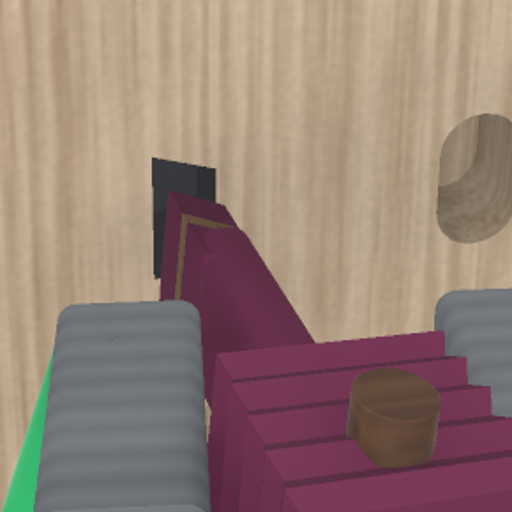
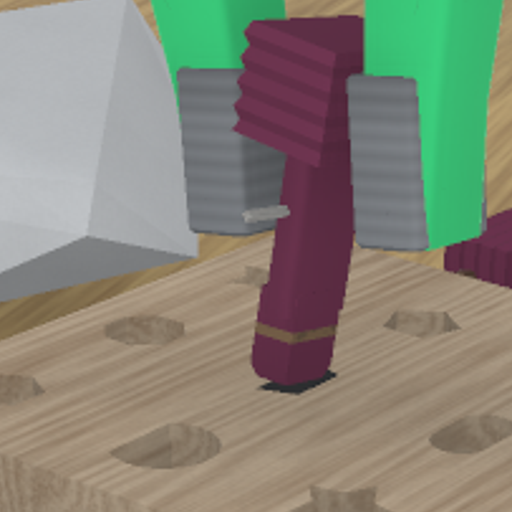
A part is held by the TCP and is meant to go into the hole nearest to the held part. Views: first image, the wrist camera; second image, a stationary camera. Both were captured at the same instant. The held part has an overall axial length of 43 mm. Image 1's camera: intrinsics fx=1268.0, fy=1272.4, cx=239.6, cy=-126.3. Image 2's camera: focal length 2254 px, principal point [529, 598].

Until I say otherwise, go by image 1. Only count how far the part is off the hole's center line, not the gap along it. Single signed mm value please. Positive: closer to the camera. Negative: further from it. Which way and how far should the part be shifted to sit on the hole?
1.6
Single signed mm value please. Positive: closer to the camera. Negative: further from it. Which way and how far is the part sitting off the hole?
-1.6
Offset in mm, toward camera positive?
-1.6 mm
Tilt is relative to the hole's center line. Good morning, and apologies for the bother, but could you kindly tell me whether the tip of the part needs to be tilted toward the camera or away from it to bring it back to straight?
Toward
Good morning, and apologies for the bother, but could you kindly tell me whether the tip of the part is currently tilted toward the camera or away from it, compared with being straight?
Away
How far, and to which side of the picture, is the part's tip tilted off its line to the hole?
7° to the left
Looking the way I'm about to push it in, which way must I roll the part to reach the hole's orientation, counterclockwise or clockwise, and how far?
Counterclockwise, 7°.
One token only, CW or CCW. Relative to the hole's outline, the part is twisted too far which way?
CW
